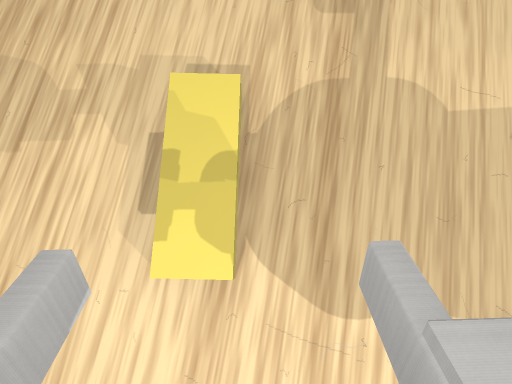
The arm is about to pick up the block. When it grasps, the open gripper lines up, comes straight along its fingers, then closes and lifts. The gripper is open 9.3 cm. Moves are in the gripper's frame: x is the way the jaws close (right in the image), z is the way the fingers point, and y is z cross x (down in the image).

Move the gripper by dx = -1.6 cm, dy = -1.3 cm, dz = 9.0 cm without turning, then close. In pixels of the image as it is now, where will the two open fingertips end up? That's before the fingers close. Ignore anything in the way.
(123, 135) and (286, 132)

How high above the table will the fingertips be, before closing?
1.2 cm

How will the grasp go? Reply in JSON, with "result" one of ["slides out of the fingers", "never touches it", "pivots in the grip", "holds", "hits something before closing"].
{"result": "holds"}

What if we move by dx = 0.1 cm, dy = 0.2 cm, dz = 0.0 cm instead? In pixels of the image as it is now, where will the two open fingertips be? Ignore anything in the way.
(90, 274) and (363, 266)

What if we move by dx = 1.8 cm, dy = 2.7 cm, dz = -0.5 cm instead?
(150, 330) and (401, 323)
